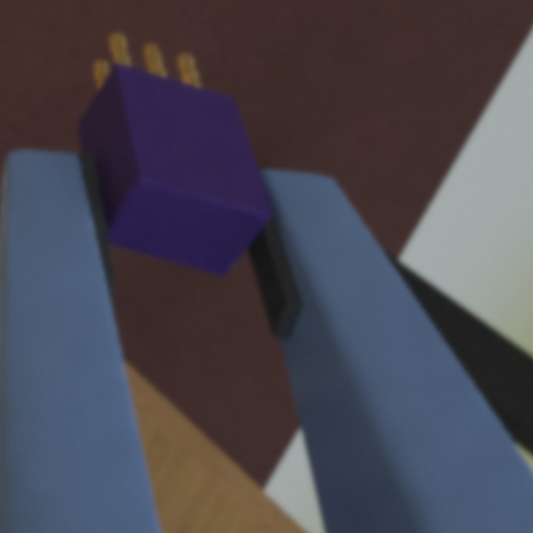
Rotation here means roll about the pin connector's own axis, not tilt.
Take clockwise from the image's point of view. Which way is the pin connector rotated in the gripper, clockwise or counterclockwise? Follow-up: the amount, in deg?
clockwise, 15 degrees

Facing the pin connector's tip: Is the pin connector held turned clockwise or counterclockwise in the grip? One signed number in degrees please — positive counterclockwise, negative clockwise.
15
